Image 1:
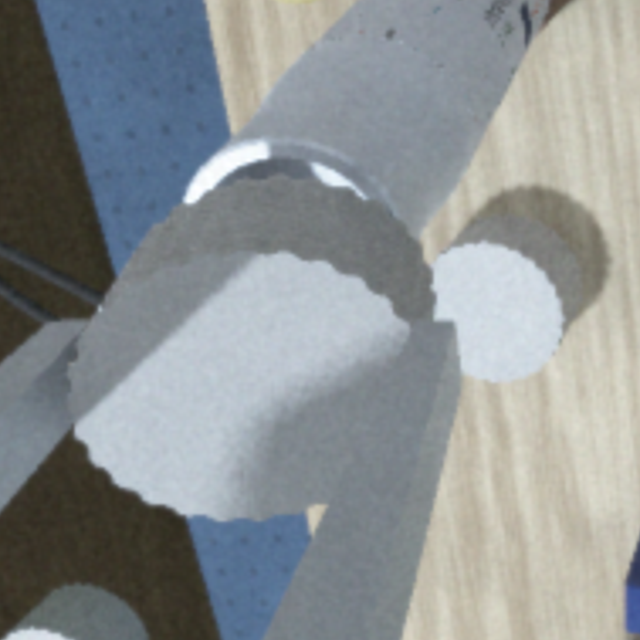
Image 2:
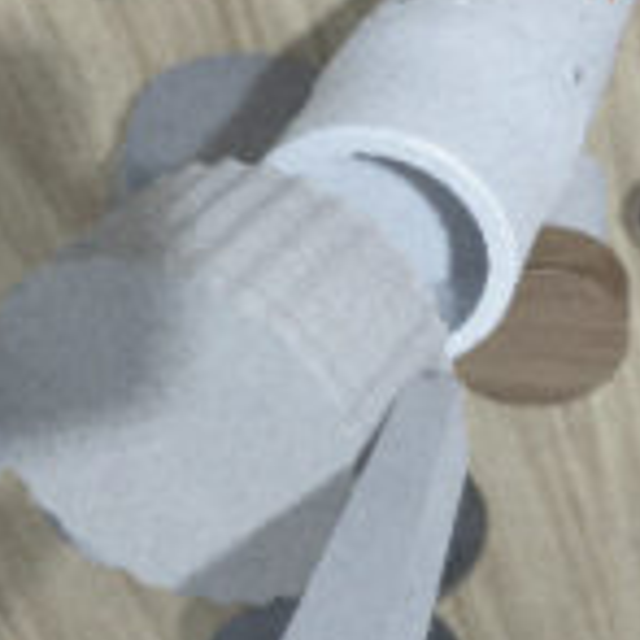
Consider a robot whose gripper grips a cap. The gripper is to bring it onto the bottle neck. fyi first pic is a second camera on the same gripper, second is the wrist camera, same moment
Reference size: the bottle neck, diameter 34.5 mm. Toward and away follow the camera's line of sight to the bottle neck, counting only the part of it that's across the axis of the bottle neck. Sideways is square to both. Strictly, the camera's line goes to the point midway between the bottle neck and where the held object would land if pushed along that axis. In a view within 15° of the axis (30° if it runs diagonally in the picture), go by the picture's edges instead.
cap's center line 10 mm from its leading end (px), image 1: (267, 351)
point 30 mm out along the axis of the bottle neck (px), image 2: (266, 433)
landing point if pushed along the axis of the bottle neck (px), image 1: (326, 243)
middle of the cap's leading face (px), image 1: (284, 303)
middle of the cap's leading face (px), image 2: (278, 325)
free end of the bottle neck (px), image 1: (293, 237)
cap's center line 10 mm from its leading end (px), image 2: (219, 386)
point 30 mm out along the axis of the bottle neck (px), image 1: (190, 376)
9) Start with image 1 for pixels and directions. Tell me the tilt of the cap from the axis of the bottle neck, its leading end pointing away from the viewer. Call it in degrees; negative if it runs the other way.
8
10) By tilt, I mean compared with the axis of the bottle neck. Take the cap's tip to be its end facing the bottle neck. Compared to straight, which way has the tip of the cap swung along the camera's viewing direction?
Away from the camera
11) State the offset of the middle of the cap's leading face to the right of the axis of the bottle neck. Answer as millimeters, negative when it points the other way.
4.6
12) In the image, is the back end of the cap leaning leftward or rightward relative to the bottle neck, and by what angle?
Rightward, 9°
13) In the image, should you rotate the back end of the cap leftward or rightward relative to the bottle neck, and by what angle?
Leftward, 9°
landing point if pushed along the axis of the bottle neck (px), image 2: (328, 249)
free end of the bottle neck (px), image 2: (371, 257)
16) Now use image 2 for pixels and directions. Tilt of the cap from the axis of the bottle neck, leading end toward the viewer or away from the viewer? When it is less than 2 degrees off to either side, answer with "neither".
toward
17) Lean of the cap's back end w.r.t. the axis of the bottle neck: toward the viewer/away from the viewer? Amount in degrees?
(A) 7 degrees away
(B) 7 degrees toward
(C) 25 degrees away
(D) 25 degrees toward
A
